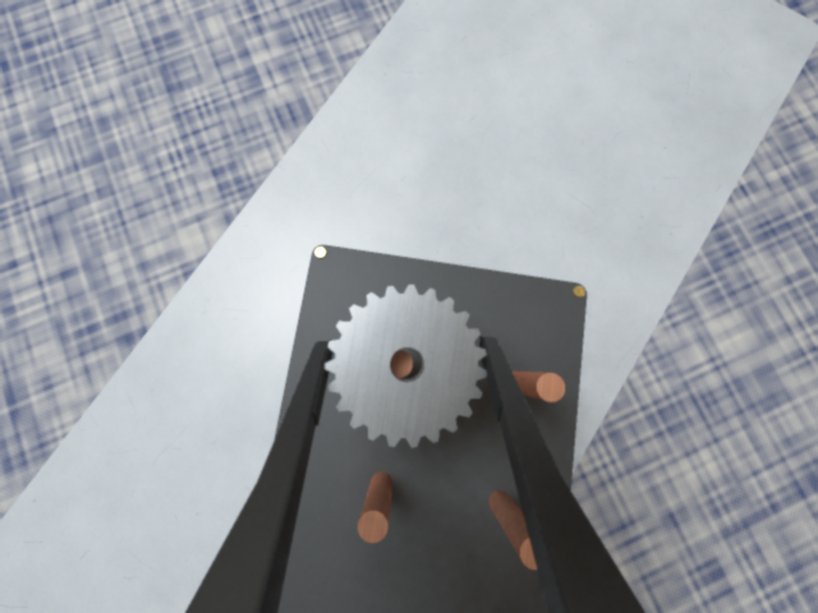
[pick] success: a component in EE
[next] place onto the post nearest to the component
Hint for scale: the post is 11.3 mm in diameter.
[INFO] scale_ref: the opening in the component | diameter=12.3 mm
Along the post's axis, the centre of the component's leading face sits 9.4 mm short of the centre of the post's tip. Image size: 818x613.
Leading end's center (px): (405, 363)
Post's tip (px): (398, 363)
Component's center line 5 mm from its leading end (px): (406, 363)
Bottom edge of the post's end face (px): (398, 377)
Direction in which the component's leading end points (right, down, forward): [-0.06, 0.09, 0.99]
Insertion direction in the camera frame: [-0.01, 0.15, 0.99]
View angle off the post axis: 1°
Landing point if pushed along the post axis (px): (405, 363)
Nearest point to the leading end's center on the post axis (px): (397, 363)

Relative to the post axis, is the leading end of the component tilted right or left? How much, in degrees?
Left, 3°

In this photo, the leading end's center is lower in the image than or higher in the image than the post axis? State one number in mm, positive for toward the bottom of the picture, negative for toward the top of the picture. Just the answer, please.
-0.1
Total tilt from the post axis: 5°
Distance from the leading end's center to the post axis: 3.0 mm
